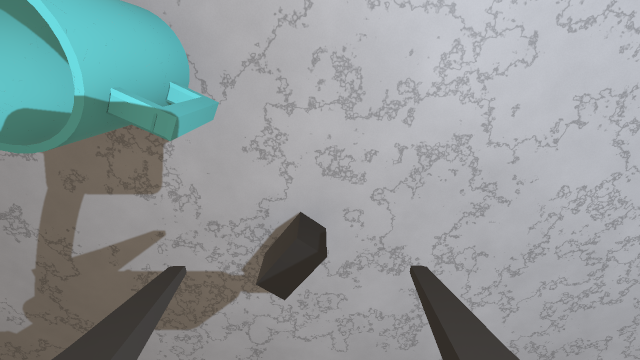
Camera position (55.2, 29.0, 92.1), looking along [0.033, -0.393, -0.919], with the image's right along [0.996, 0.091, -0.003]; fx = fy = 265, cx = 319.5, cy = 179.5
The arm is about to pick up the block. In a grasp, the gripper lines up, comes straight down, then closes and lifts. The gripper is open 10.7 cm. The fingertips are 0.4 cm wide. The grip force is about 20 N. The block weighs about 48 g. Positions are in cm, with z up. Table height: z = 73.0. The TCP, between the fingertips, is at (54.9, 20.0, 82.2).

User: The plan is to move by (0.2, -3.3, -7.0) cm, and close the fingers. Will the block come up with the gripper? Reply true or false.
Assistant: false
